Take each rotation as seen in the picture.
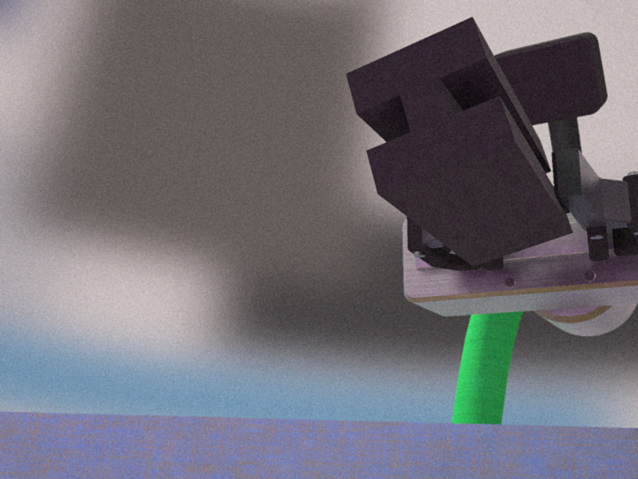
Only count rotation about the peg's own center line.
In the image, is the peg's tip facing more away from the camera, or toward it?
Toward

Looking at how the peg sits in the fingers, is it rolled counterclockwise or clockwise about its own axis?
Counterclockwise
